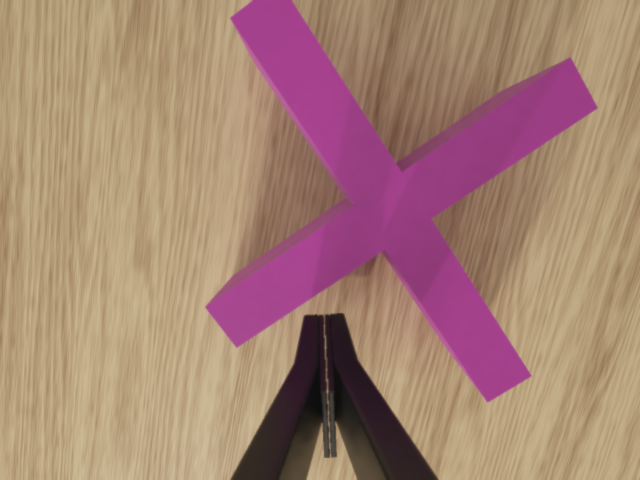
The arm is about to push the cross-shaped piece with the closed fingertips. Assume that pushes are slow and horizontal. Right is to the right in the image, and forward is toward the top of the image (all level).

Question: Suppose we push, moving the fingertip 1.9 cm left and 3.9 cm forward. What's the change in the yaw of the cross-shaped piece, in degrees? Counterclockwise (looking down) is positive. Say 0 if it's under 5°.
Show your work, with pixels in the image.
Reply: The push goes from (325, 341) to (264, 226).
In the image, it goes mostly up.
The center of mass is at (381, 206).
The push's line passes left of the center of mass.
Pushing up, left of the center of mass, turns it clockwise.
Answer: -29

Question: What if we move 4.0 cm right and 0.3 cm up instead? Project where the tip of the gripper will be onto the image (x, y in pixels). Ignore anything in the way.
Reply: (446, 344)

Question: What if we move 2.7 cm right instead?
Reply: (406, 340)
